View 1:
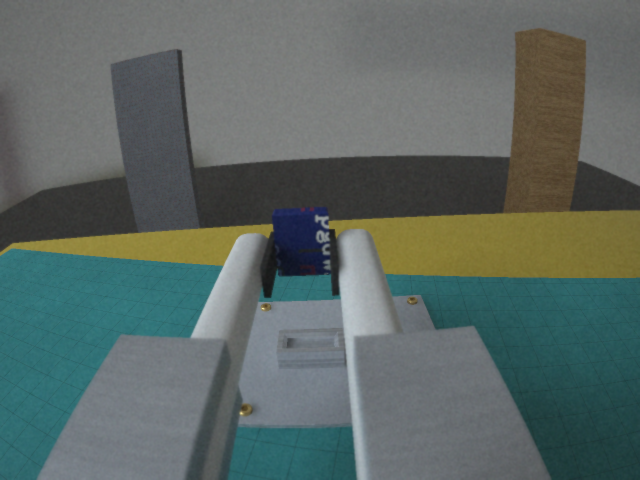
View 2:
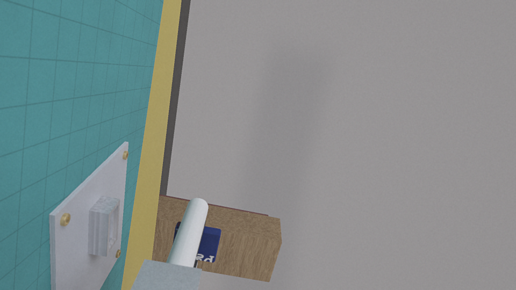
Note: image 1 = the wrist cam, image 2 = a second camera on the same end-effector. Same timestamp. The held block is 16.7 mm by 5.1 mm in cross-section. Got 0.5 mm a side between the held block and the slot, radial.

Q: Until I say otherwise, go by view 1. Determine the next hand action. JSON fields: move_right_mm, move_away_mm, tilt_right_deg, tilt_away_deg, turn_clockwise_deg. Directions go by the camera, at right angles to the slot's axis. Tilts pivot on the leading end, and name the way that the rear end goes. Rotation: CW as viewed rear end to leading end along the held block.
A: {"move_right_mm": 0.2, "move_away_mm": 0.1, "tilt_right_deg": 0, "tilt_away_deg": 0, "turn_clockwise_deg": 0}
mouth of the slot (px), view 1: (310, 339)
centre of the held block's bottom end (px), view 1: (304, 272)
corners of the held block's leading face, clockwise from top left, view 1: (281, 270), (328, 268), (328, 274), (280, 276)
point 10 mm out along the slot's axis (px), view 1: (308, 318)
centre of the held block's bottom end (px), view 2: (174, 238)
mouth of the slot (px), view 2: (113, 227)
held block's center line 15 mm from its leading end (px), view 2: (204, 243)
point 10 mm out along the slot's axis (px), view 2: (134, 231)
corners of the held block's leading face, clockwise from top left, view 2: (177, 222), (173, 248), (171, 253), (175, 227)
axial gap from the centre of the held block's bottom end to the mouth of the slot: 29.0 mm
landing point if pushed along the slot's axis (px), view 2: (113, 227)
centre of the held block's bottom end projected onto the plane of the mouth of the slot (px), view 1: (310, 340)
